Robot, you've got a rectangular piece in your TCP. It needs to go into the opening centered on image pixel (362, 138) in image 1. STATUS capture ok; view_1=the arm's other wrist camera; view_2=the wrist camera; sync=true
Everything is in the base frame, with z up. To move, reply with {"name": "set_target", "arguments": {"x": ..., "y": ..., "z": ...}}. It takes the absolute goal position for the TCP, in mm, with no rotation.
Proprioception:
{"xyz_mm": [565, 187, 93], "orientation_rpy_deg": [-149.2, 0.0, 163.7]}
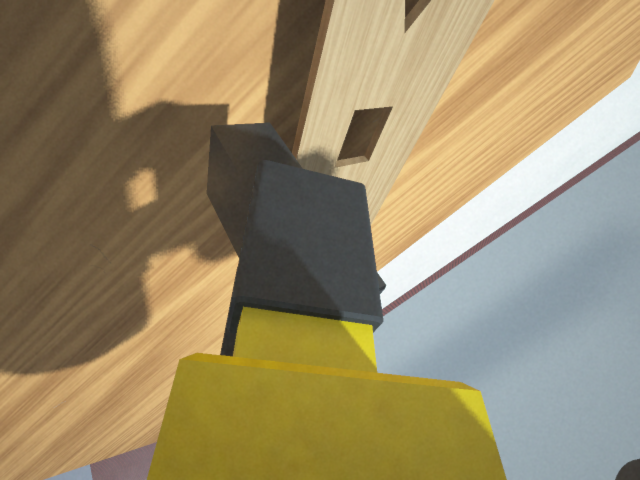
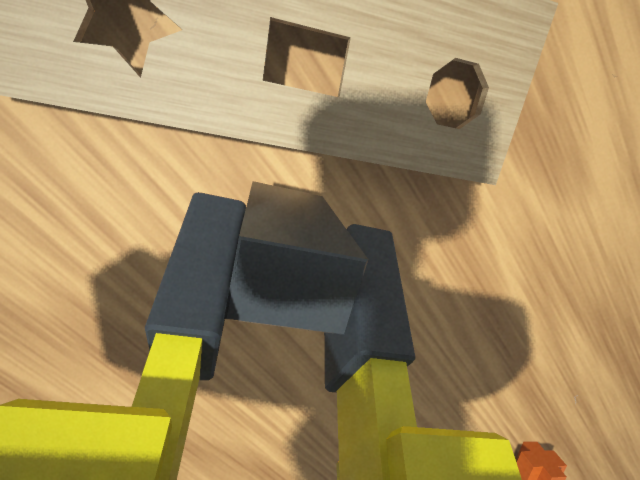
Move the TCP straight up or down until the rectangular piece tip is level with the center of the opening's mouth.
{"name": "set_target", "arguments": {"x": 565, "y": 187, "z": 93}}
